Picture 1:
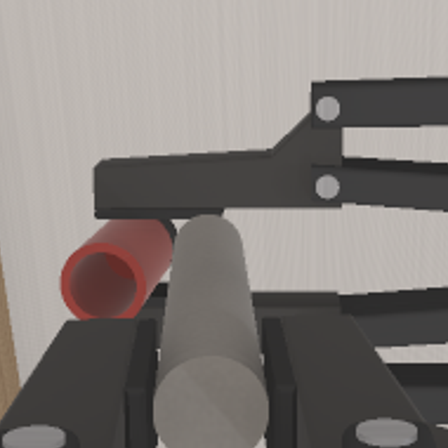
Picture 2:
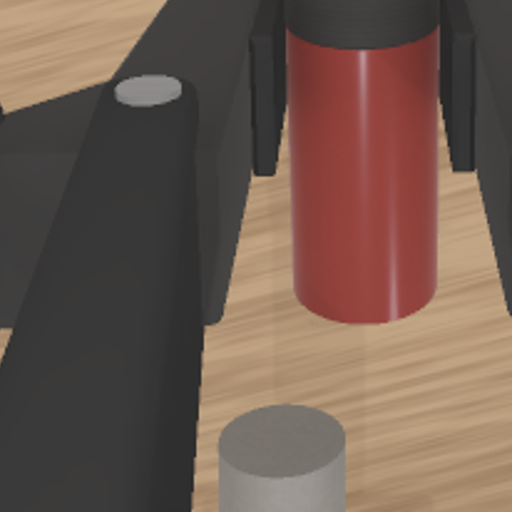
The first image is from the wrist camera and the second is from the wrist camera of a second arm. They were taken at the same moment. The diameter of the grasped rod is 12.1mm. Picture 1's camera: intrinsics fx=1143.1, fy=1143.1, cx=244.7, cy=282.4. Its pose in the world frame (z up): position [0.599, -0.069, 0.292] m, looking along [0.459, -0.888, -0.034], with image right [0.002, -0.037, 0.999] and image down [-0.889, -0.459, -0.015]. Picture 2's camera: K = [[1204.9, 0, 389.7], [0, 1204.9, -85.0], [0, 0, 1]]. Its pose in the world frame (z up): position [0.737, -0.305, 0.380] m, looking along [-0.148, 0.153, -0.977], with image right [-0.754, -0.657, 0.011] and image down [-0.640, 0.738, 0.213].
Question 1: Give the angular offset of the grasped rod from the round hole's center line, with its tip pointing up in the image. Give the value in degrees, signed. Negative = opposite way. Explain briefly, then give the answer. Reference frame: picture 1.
Tip at [208, 248]
50 mm back along its center line: [209, 324]
If it were straight, that would be at [160, 328]
The difference has a component of 5.0 px up in the image
At about 7.23 px/mm, that's 5.0 / 7.23 = 0.7 mm
Its rear end leans asin(0.7 / 50) = 1° that way, so its tip points down in the image
Answer: -1

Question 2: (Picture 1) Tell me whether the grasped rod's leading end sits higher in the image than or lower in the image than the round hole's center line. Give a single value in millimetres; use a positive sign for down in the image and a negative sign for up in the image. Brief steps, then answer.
Tip at [208, 248], round hole at [102, 285]
Gap along the axis ≈ 4.0 mm
Pushed straight in, it lands at [211, 243]
Its miss has a component of 44.6 px up in the image
Scale that way ≈ 5.4 px/mm
Offset = 44.6 / 5.4 = 8.3 mm
Answer: -8.3

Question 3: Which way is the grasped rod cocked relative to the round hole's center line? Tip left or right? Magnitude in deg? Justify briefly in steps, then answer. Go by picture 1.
Tip at [208, 248]
50 mm back along its center line: [209, 324]
If it were straight, that would be at [160, 328]
The difference has a component of 48.4 px right
At about 7.46 px/mm, that's 48.4 / 7.46 = 6.5 mm
Its rear end leans asin(6.5 / 50) = 7° that way, so its tip points left
Answer: Left, 7°

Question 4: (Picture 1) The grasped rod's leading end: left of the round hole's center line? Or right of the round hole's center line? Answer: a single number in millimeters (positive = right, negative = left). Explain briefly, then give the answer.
Tip at [208, 248], round hole at [102, 285]
Gap along the axis ≈ 4.0 mm
Pushed straight in, it lands at [211, 243]
Its miss has a component of 109.1 px right
Scale that way ≈ 5.48 px/mm
Offset = 109.1 / 5.48 = 19.9 mm
Answer: 19.9
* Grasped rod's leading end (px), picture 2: [282, 439]
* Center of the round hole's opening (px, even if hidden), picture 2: [365, 281]
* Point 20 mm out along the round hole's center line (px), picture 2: [366, 433]
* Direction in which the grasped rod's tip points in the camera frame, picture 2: [0.01, -0.99, -0.15]
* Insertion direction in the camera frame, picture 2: [0.00, -0.96, -0.28]
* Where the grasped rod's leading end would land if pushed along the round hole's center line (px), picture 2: [280, 403]

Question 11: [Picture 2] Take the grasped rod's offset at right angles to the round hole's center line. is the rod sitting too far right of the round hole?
no

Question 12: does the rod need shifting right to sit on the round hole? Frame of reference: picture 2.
yes
